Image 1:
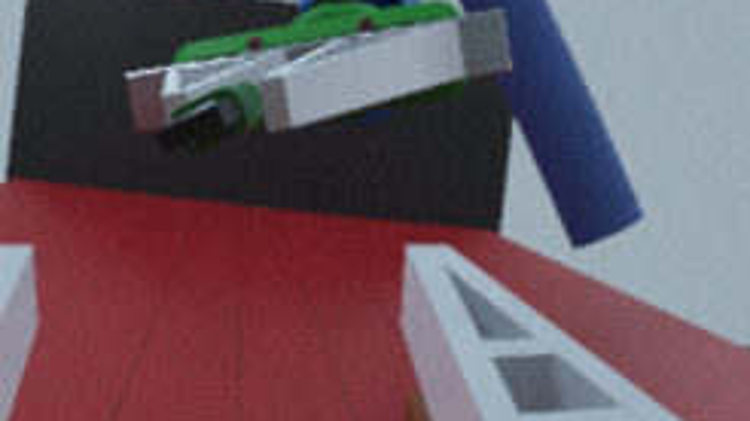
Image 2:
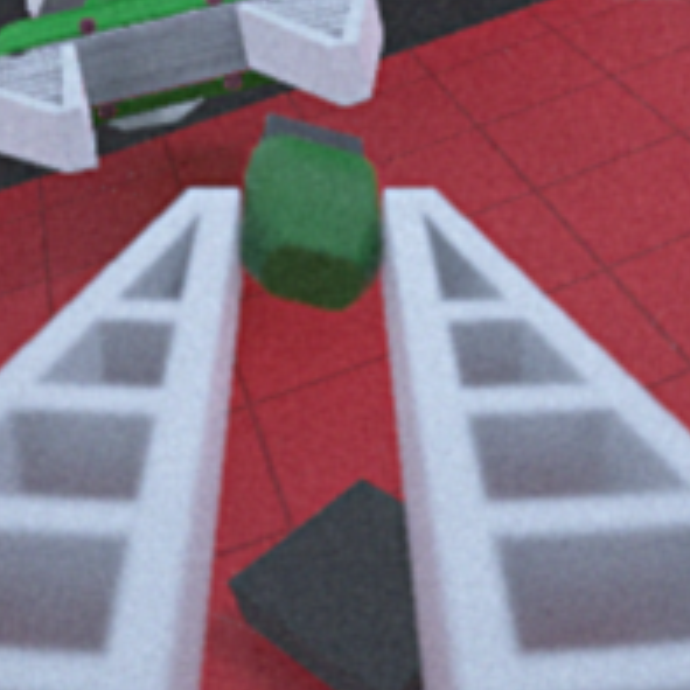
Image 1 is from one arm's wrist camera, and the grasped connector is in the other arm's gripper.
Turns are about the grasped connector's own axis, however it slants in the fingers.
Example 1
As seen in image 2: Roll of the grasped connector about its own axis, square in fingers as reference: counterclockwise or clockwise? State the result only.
clockwise
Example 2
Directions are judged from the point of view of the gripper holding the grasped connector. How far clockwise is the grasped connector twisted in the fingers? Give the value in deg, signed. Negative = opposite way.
16
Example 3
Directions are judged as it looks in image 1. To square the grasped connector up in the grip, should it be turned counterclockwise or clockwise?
clockwise
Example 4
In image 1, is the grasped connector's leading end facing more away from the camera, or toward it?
toward
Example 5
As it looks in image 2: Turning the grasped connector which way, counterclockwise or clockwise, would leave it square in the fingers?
counterclockwise
